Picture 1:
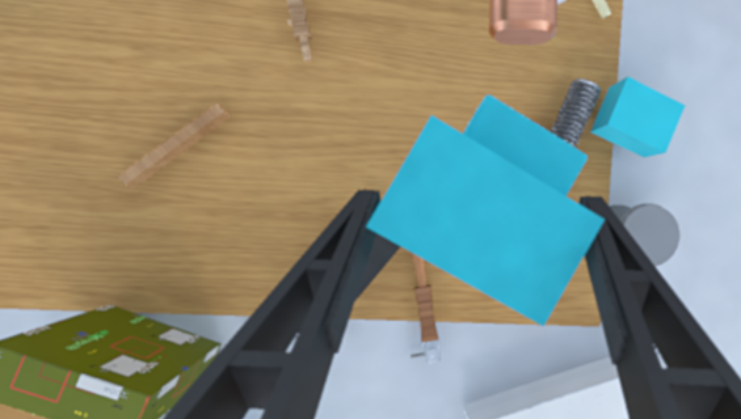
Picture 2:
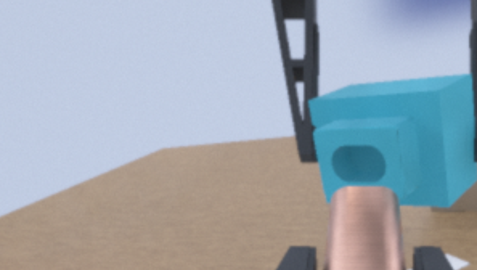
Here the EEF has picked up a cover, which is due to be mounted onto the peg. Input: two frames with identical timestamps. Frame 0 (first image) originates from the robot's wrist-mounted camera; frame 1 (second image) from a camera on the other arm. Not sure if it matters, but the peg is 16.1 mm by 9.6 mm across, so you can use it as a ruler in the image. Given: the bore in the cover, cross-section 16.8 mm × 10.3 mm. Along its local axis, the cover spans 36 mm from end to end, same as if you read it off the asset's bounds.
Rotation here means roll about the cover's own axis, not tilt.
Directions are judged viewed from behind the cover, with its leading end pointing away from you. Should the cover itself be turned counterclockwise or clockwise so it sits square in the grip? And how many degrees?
counterclockwise, 9°

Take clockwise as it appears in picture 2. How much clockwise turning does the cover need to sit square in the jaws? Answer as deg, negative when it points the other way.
9

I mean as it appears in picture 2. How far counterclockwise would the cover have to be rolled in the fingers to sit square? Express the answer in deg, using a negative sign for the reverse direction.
-9

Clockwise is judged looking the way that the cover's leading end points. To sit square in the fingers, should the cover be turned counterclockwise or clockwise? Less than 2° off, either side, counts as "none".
counterclockwise
